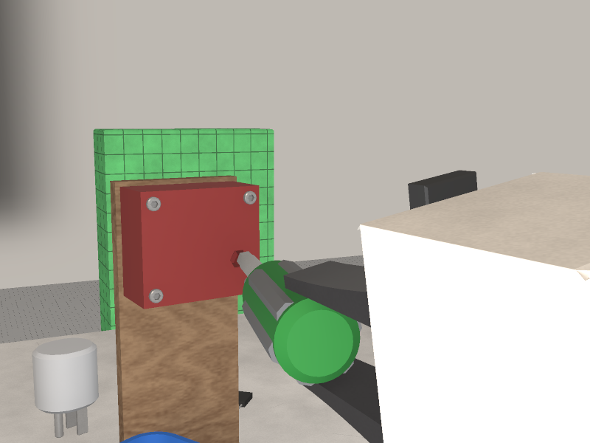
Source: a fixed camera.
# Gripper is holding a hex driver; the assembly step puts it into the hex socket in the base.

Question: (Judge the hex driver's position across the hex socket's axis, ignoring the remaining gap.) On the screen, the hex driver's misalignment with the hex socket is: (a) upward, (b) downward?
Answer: (a) upward
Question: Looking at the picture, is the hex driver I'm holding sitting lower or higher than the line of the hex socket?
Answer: higher
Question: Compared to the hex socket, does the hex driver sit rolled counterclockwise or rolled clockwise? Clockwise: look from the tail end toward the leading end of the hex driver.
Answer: Counterclockwise
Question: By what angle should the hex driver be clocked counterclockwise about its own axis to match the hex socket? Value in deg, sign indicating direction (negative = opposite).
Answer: -9
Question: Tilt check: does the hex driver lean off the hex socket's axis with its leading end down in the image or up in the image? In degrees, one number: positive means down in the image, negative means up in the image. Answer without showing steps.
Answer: -6
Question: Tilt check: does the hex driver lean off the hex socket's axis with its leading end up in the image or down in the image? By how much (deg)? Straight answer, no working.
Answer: Up, 6°
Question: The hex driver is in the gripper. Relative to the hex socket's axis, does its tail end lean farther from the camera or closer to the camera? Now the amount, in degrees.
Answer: Closer, 19°
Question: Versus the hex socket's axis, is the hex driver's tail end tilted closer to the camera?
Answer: Yes
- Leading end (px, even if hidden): (245, 259)
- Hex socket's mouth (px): (239, 258)
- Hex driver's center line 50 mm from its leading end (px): (263, 279)
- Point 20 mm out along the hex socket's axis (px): (259, 266)
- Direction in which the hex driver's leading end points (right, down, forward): [-0.21, -0.11, 0.97]
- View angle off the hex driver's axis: 13°
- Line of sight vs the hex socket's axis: 30°
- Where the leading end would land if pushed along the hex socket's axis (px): (241, 257)
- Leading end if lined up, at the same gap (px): (243, 260)
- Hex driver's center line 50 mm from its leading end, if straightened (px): (302, 280)
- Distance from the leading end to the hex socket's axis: 1.2 mm
